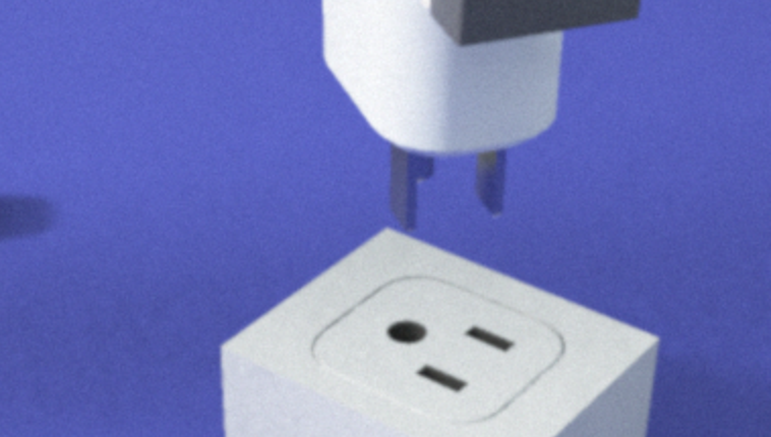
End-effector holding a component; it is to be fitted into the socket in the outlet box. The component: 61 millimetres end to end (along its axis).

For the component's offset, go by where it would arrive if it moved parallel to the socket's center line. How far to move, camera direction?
4 mm away from the camera.

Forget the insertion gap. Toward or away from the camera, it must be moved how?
Away from the camera

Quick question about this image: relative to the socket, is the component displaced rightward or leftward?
It's displaced leftward.

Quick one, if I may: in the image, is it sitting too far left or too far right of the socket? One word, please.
left

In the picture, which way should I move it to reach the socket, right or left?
right

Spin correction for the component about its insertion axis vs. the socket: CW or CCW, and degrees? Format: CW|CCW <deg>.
CCW 34
